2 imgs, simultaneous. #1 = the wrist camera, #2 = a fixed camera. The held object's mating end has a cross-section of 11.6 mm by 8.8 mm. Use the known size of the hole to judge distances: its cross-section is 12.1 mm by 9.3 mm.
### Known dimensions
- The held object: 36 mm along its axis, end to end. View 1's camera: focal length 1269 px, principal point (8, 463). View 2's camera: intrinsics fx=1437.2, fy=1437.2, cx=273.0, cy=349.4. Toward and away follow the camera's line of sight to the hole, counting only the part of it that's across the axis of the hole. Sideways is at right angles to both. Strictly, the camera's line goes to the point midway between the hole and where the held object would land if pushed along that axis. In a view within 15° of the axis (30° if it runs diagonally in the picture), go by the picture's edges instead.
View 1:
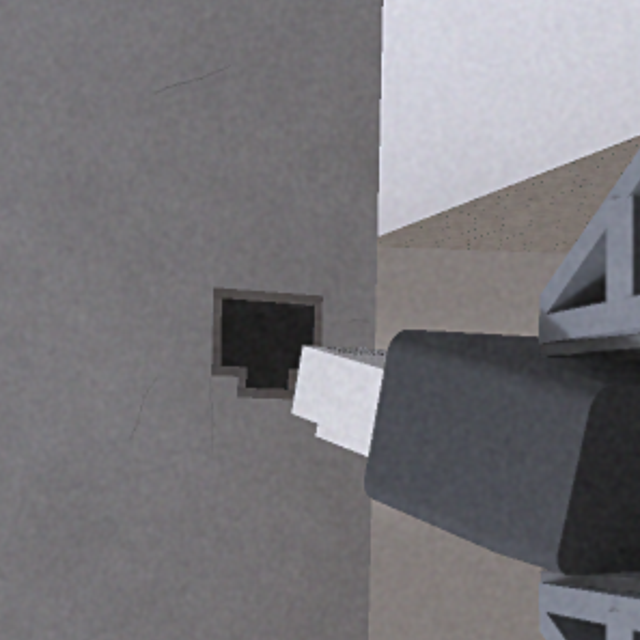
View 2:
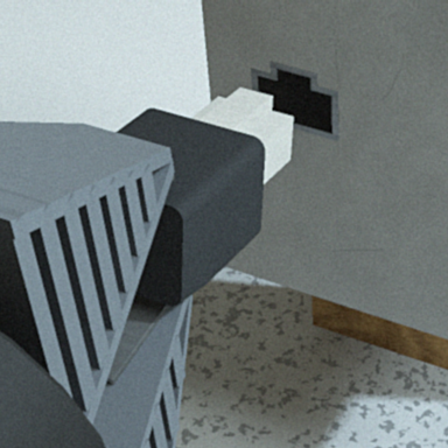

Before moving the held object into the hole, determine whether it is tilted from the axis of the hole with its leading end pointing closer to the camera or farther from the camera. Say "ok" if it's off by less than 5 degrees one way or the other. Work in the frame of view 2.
Farther
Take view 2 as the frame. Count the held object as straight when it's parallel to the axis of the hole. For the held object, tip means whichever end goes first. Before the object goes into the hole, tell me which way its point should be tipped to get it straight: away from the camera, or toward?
Toward
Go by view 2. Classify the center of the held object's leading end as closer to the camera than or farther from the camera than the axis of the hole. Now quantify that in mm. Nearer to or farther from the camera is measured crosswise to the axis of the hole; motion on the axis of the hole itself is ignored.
Closer, 4.7 mm
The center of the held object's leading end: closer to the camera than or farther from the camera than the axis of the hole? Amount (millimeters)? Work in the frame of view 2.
Closer, 4.7 mm
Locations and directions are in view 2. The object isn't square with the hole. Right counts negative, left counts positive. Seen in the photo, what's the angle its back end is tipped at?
7°
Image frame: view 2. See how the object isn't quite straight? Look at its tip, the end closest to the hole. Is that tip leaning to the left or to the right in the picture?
Right
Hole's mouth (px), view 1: (268, 334)
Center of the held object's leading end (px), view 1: (344, 380)
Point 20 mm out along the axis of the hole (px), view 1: (399, 320)
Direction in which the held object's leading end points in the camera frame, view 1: [-0.40, -0.26, 0.88]
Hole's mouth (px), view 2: (295, 104)
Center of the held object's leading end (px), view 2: (255, 127)
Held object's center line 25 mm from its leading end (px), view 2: (166, 202)
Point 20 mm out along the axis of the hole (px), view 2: (232, 186)
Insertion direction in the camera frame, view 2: [0.45, -0.67, 0.59]
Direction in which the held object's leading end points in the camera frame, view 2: [0.44, -0.50, 0.75]
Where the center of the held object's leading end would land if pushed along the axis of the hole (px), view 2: (295, 75)
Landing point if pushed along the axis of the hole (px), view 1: (264, 385)
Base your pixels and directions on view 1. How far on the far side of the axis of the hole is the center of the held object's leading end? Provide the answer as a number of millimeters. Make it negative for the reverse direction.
-0.9
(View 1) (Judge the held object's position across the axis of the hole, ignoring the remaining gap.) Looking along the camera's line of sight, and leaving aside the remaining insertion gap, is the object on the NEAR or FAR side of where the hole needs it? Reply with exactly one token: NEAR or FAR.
NEAR
